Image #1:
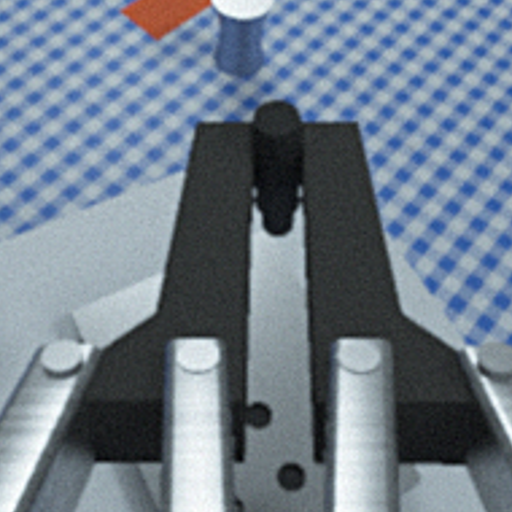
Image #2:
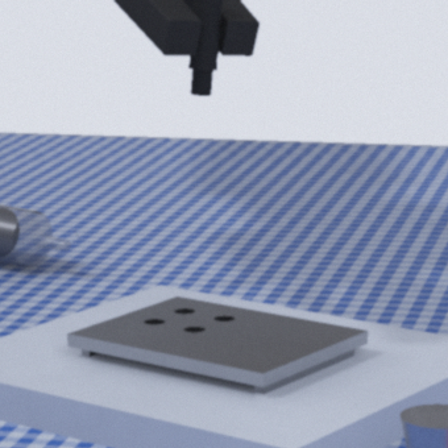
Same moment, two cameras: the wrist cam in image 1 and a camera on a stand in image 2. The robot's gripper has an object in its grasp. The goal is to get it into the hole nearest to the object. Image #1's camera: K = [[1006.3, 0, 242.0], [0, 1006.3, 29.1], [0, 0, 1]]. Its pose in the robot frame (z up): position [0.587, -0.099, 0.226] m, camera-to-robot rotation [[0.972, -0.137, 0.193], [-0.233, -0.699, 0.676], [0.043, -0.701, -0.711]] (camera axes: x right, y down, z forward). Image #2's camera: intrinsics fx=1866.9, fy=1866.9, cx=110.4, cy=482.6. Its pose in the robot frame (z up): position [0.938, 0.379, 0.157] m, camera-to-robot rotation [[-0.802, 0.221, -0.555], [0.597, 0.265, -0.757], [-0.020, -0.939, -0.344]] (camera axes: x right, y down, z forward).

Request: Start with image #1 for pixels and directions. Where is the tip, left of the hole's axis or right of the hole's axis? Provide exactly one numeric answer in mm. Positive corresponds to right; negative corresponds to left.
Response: -0.8

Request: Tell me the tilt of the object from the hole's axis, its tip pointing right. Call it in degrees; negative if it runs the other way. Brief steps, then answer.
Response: Tip at (277, 224)
20 mm back along its center line: (277, 147)
If it were straight, that would be at (286, 151)
The difference has a component of 9.7 px left
At about 6.5 px/mm, that's 9.7 / 6.5 = 1.5 mm
Its tail end leans asin(1.5 / 20) = 4° that way, so its tip points right
=> +4

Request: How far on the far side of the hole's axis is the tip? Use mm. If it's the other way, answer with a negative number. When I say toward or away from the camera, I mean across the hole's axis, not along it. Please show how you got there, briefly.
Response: Image #1: tip at (277, 224), hole at (258, 415)
Image #2: tip at (200, 94), hole at (194, 329)
Let g be the gap along the axis, d the offset away from image #1's camera, and s the offset to the right in image #1
s ≈ -0.8 mm
In image #1 it looks 30.1 mm out along the axis: 0.4 g + 0.91 d = 30.1
In image #2 it looks 62.2 mm out along the axis: 0.96 g - 0.25 d - 0.08 s = 62.2
Solving: g = 65.8 mm, d = 4.2 mm
=> +4.2
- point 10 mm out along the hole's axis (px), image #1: (261, 394)
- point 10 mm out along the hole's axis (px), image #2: (194, 294)
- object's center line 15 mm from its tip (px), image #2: (205, 37)
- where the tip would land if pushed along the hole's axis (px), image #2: (201, 332)
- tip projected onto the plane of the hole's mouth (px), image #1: (257, 396)

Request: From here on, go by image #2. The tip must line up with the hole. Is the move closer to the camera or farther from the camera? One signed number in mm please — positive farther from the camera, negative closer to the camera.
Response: +3.6

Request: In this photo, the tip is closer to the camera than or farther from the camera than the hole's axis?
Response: closer
